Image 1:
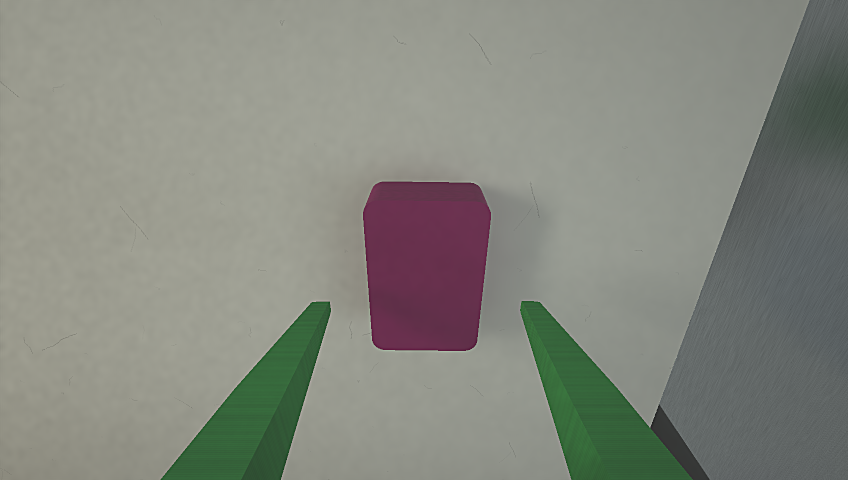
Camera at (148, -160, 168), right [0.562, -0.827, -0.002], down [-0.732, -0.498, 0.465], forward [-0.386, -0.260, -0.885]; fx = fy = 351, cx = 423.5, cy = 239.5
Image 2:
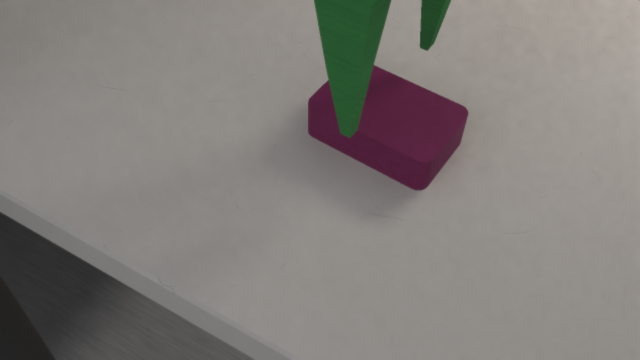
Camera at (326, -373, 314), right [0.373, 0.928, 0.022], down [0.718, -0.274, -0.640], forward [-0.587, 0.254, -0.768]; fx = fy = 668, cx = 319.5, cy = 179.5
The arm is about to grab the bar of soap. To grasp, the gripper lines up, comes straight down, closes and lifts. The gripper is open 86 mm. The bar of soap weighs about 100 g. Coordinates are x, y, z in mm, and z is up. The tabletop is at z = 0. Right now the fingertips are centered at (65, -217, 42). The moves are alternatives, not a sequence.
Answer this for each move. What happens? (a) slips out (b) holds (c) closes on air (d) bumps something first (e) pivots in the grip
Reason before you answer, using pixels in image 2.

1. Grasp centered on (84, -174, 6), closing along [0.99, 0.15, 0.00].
Open fingertips: (417, 90) and (500, 175)
Their height above the table: 6 mm
Way in: clear.
The fingers overlap it by 19 mm from their tips.
They meet a corner or a slope.
That's too steep for friction to hold.
Answer: a

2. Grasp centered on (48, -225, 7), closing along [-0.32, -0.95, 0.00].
Open fingertips: (296, 114) and (427, 111)
Their height above the table: 7 mm
Way in: a finger hits the bar of soap at (432, 93).
Answer: d

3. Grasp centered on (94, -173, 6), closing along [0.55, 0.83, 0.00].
Open fingertips: (399, 130) and (535, 152)
Their height above the table: 6 mm
Way in: a finger hits the bar of soap at (402, 111).
Answer: d
